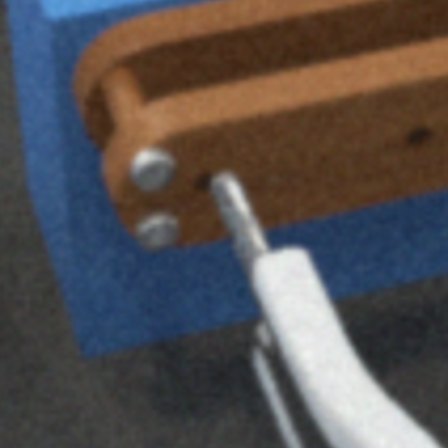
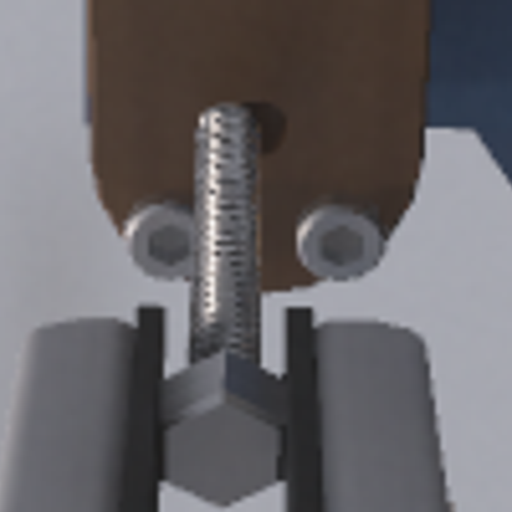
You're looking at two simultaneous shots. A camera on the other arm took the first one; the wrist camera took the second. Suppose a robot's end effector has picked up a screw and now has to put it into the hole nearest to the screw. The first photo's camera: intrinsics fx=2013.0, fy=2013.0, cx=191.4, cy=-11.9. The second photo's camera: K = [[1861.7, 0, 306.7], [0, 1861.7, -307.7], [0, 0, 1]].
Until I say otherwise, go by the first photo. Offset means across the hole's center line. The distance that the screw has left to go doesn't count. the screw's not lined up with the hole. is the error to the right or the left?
to the right

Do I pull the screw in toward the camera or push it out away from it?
Push it out away from the camera, 1 mm.
